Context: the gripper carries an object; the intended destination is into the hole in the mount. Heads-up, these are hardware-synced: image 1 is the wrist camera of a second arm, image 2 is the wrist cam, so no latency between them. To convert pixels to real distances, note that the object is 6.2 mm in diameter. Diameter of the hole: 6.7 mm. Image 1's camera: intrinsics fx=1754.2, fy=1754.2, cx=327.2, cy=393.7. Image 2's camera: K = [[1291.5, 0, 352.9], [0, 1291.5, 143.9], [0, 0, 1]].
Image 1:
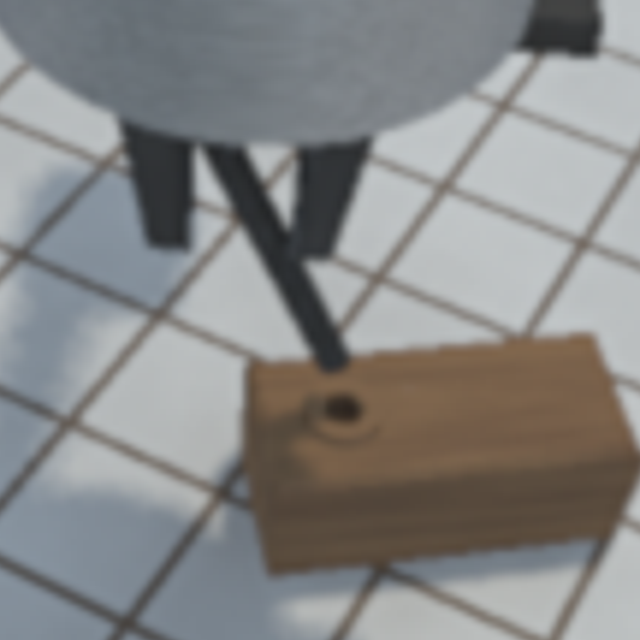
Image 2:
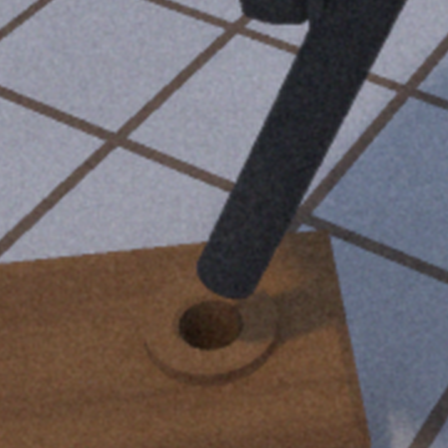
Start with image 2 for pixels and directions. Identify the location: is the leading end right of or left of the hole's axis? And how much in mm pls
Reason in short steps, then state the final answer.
Leading end at x=226, y=275, hole at x=210, y=321
Gap along the axis ≈ 9.3 mm
Pushed straight in, it lands at x=231, y=338
Its miss has a component of 19.5 px right
Scale that way ≈ 9.98 px/mm
Offset = 19.5 / 9.98 = 2.0 mm
=> right, 2.0 mm
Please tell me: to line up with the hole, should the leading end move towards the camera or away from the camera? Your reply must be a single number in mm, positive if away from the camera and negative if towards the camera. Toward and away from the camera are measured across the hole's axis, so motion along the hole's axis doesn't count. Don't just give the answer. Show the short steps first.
Image 2: leading end at x=226, y=275, hole at x=210, y=321
Image 1: leading end at x=334, y=359, hole at x=343, y=407
Let g be the gap along the axis, d the offset away from image 2's camera, and s the offset to the right in image 2
s ≈ 2.0 mm
In image 2 it looks 4.2 mm out along the axis: 0.65 g + 0.76 d - 0.01 s = 4.2
In image 1 it looks 7.5 mm out along the axis: 0.66 g - 0.72 d - 0.22 s = 7.5
Solving: g = 9.4 mm, d = -2.5 mm
=> +2.5
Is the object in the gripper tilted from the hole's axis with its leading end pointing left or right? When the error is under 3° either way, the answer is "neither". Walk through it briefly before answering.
Leading end at x=226, y=275
30 mm back along its center line: x=350, y=28
If it were straight, that would be at x=206, y=20
The difference has a component of 144.3 px right
At about 12.3 px/mm, that's 144.3 / 12.3 = 11.7 mm
Its back end leans asin(11.7 / 30) = 23° that way, so its leading end points left
=> left
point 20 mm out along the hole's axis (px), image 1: x=354, y=324
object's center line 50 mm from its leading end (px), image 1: x=227, y=157
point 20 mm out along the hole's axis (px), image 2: x=197, y=177
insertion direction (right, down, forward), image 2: [-0.01, 0.75, 0.67]
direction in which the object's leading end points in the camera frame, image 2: [-0.39, 0.74, 0.55]
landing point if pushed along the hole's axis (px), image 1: x=329, y=396
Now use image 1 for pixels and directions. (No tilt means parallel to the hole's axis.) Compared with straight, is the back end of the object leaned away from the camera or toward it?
Toward the camera
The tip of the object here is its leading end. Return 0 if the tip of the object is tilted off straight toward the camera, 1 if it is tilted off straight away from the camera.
1
